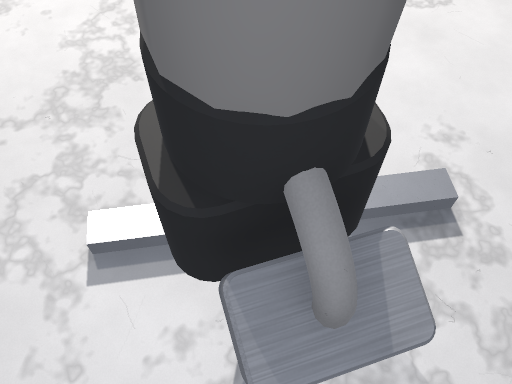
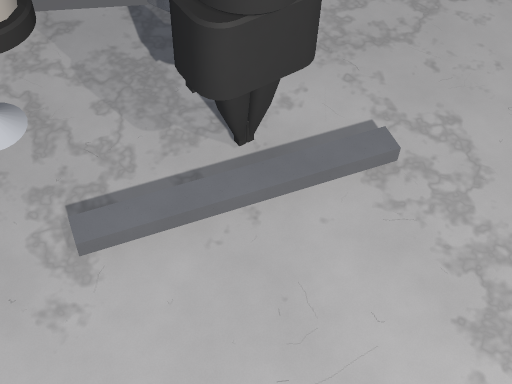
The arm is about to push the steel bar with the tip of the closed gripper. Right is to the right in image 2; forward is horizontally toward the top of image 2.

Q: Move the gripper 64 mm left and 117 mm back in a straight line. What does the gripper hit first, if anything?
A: The steel bar
